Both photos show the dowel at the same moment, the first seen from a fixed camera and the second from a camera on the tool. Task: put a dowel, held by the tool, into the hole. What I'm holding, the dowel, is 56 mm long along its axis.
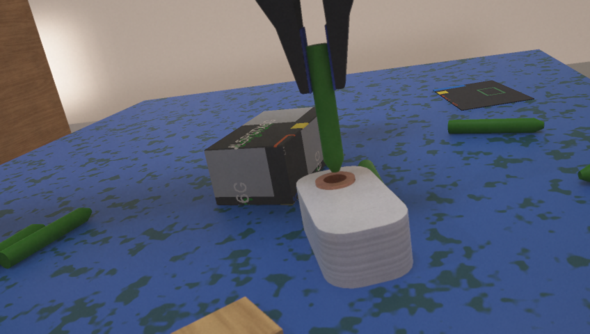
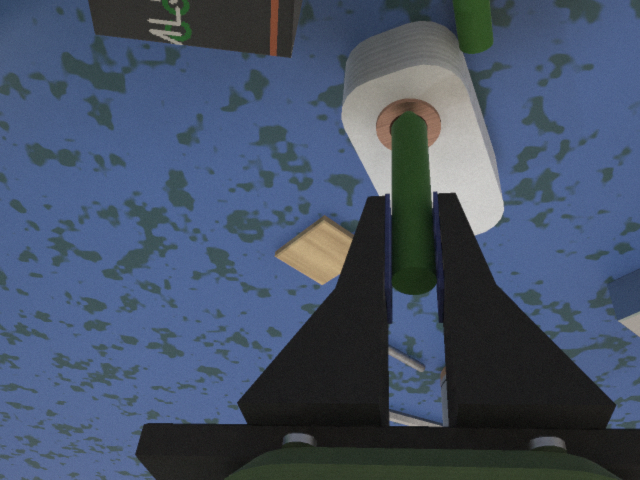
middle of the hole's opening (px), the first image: (334, 178)
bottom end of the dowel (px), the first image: (335, 171)
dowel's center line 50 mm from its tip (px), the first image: (318, 58)
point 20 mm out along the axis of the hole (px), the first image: (328, 135)
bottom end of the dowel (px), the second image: (408, 116)
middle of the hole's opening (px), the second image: (408, 128)
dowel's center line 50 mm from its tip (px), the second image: (413, 260)
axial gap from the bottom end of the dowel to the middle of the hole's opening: 1.6 mm
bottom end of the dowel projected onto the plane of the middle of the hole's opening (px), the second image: (408, 113)
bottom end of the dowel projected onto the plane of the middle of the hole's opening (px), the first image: (336, 174)

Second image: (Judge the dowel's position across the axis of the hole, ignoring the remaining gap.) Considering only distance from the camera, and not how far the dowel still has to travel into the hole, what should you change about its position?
Move it farther from the camera
